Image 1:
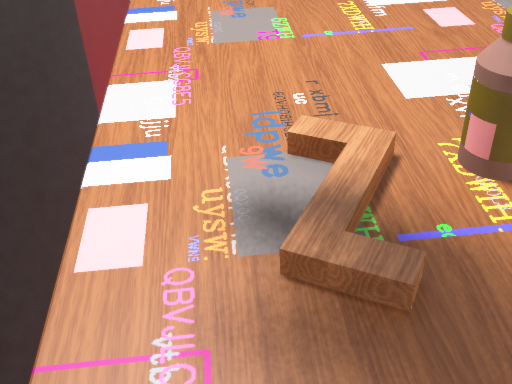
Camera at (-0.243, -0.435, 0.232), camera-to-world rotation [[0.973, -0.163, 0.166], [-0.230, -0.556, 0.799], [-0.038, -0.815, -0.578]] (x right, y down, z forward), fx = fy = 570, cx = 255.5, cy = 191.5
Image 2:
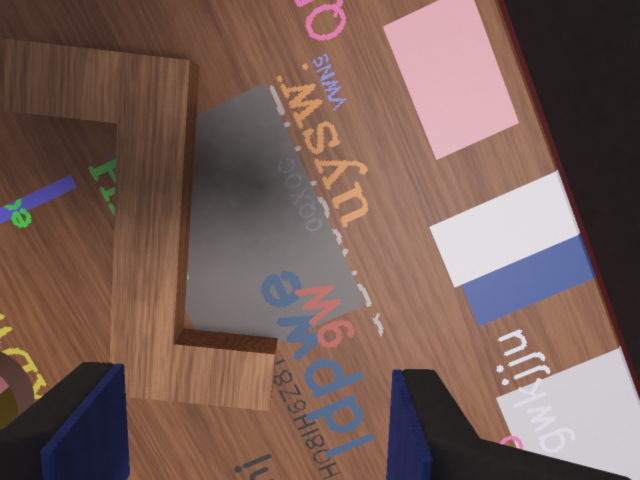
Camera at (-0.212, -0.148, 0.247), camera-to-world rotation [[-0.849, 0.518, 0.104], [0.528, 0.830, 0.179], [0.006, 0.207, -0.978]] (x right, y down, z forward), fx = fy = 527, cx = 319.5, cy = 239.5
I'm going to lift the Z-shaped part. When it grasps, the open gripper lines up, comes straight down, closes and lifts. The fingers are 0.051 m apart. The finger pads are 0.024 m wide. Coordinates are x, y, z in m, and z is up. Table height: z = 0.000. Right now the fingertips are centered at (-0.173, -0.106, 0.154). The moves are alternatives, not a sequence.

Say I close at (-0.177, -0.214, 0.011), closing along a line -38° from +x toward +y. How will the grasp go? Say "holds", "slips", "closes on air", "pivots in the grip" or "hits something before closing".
hits something before closing

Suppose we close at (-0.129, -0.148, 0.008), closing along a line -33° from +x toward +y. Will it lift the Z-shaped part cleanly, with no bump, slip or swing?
Yes.

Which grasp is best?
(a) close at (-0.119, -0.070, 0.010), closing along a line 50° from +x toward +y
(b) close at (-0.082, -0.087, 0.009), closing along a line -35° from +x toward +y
(a)

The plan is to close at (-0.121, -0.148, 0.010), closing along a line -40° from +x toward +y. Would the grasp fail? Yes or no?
No

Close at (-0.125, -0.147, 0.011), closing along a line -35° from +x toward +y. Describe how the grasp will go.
It's held firmly, and lifts cleanly.

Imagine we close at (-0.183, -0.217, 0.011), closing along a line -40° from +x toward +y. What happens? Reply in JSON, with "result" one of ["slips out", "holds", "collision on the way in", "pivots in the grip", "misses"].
{"result": "misses"}

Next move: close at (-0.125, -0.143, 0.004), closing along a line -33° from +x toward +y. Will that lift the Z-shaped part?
Yes.

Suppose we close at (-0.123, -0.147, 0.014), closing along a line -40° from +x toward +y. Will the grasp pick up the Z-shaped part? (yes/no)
yes
